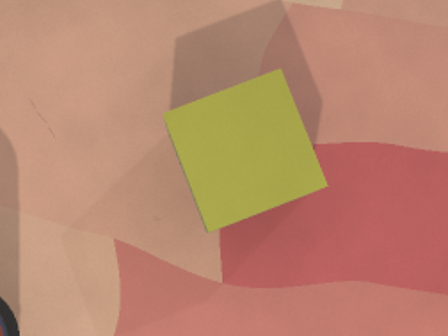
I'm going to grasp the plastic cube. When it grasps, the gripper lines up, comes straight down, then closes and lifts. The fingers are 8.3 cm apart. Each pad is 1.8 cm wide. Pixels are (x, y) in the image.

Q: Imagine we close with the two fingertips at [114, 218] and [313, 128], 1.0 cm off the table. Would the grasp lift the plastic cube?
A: Yes
